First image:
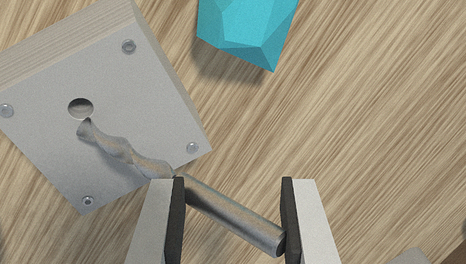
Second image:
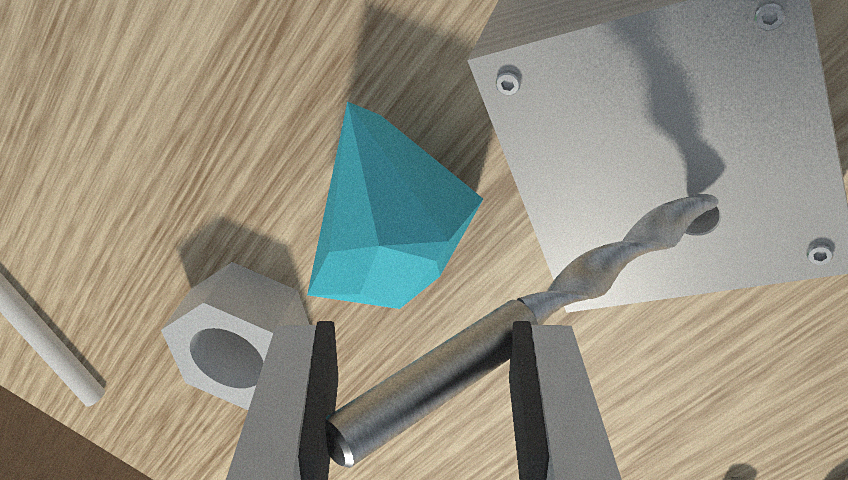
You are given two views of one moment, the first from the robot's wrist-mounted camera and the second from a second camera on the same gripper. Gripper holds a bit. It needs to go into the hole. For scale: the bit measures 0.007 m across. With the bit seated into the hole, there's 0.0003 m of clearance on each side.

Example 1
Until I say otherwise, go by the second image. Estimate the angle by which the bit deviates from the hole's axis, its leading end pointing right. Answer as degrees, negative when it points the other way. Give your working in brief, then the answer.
Leading end at (701, 202)
50 mm back along its center line: (487, 344)
If it were straight, that would be at (690, 421)
The difference has a component of 211.7 px left
At about 7.62 px/mm, that's 211.7 / 7.62 = 27.8 mm
Its back end leans asin(27.8 / 50) = 34° that way, so its leading end points right
So: 34
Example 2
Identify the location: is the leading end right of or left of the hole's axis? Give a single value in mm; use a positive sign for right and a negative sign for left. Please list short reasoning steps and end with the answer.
Leading end at (701, 202), hole at (696, 216)
Gap along the axis ≈ 2.7 mm
Pushed straight in, it lands at (702, 193)
Its miss has a component of 4.8 px right
Scale that way ≈ 6.1 px/mm
Offset = 4.8 / 6.1 = 0.8 mm
So: 0.8
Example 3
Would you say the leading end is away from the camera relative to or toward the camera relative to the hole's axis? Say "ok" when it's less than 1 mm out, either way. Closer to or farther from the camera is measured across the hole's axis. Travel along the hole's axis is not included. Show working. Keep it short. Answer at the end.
The second image: leading end at (701, 202), hole at (696, 216)
The first image: leading end at (83, 126), hole at (80, 109)
Let g be the gap along the axis, d the offset away from the second image's camera, and s the offset to the right in the second image
s ≈ 0.8 mm
In the second image it looks -2.3 mm out along the axis: 0.56 g + 0.83 d = -2.3
In the first image it looks 5.4 mm out along the axis: 0.52 g - 0.82 d + 0.22 s = 5.4
Solving: g = 2.8 mm, d = -4.6 mm
So: toward
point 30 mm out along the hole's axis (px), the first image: (83, 169)
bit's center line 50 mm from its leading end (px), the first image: (198, 195)
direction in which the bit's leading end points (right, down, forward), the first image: [-0.75, -0.36, 0.55]
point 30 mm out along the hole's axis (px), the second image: (689, 329)
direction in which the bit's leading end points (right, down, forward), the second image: [0.75, -0.42, 0.51]
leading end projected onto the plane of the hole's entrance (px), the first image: (82, 121)
